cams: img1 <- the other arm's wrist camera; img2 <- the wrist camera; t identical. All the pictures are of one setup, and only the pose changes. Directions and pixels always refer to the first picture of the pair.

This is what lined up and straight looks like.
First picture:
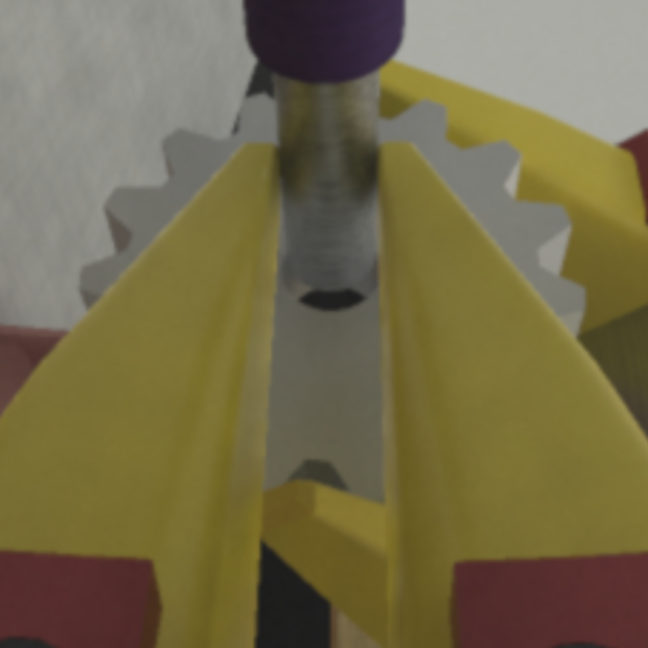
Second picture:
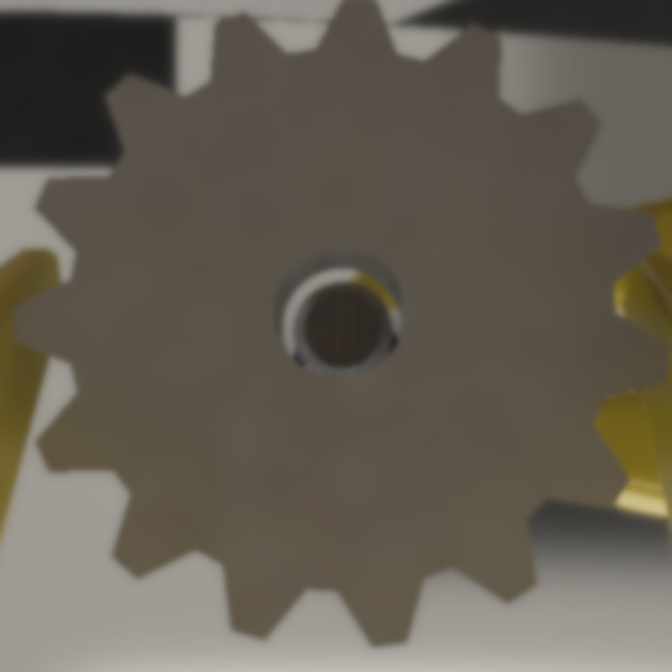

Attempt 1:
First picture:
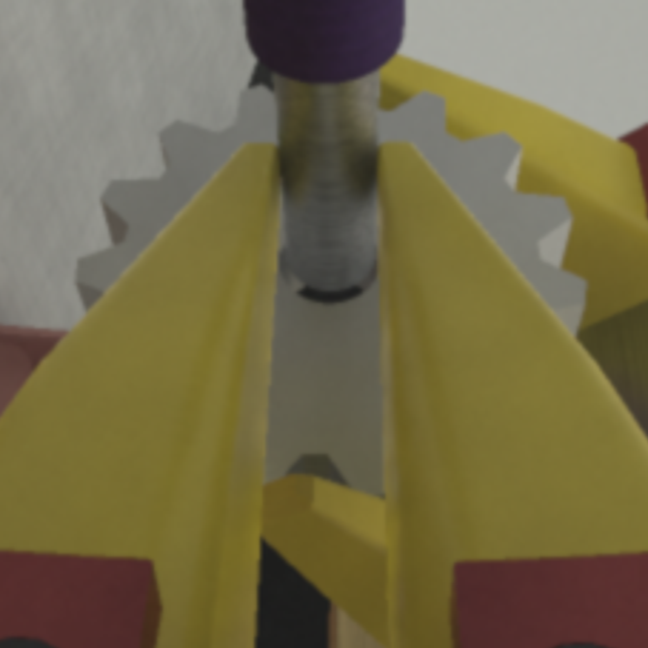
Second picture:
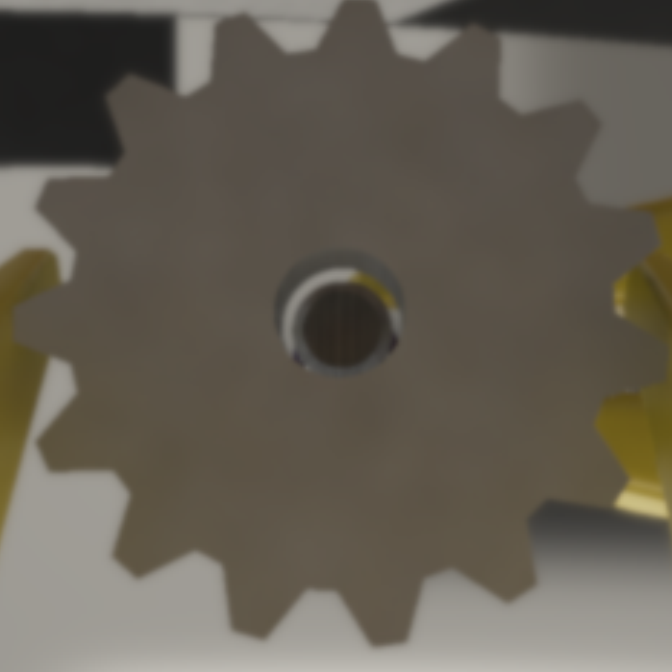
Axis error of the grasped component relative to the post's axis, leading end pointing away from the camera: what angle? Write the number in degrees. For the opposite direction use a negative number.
0

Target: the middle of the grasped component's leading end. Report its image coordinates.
(329, 261)

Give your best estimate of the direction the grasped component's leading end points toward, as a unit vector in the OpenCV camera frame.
[0.01, -0.68, -0.74]

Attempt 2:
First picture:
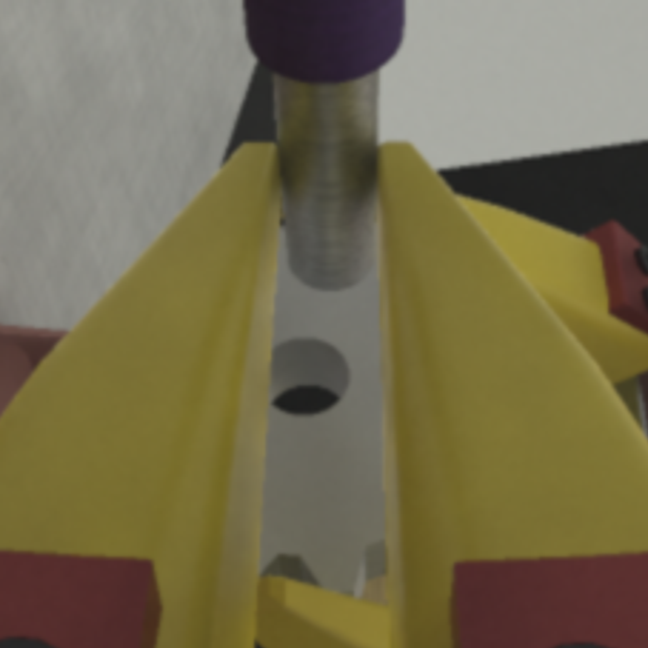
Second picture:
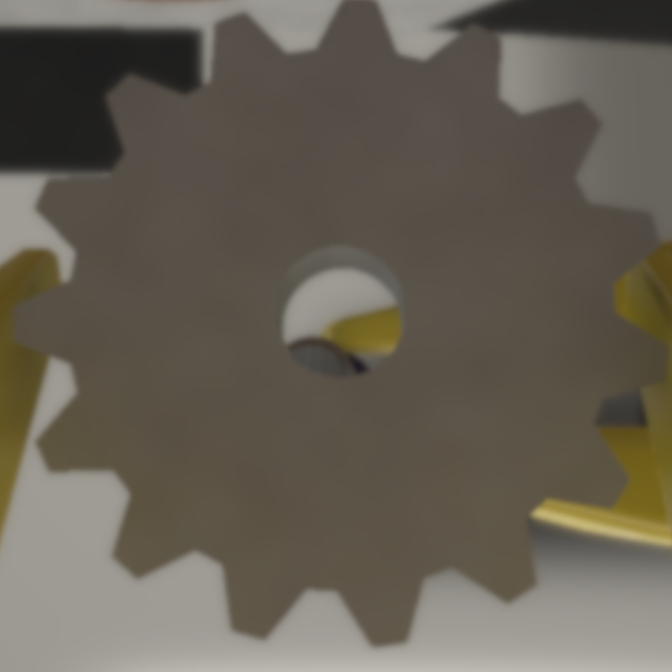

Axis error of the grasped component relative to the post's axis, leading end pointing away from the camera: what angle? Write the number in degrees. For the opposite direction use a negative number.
1

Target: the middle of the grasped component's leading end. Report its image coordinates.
(304, 375)

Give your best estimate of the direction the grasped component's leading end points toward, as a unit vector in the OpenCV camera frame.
[0.01, -0.69, -0.72]

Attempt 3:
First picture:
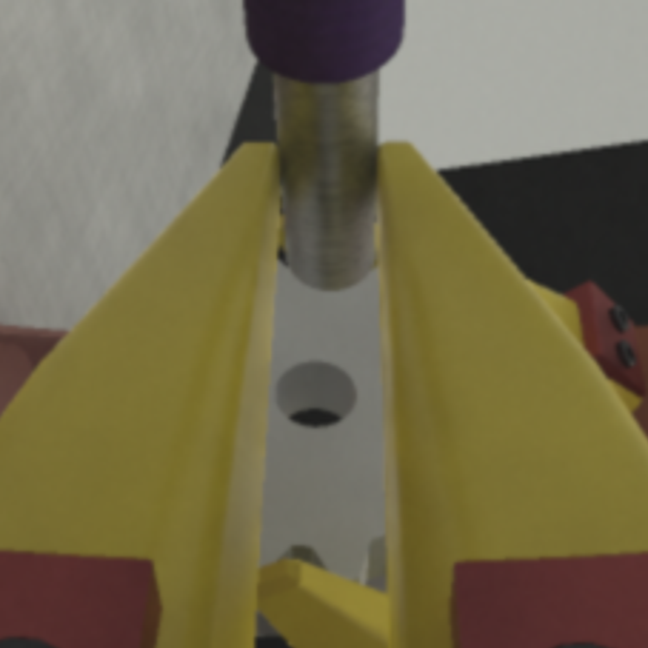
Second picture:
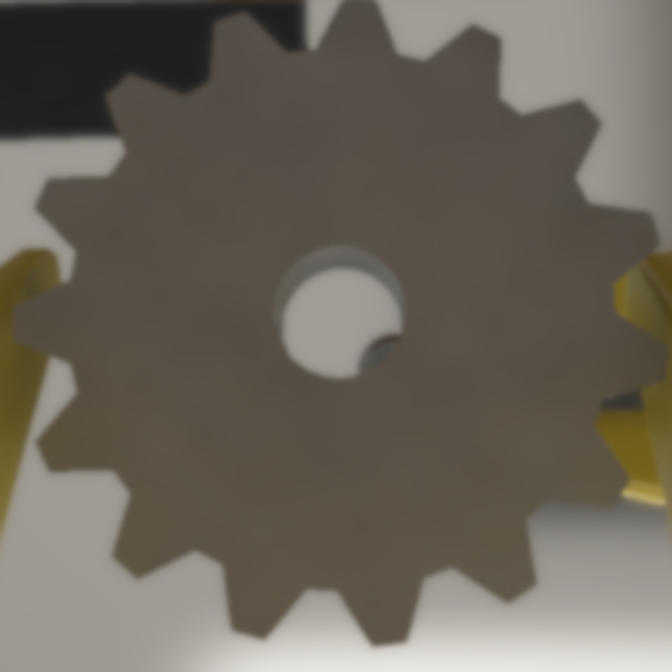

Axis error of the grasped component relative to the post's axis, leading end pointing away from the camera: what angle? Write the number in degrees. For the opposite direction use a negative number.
7

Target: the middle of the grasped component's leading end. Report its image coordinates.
(315, 393)

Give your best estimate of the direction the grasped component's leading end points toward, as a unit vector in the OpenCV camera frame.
[0.04, -0.76, -0.65]
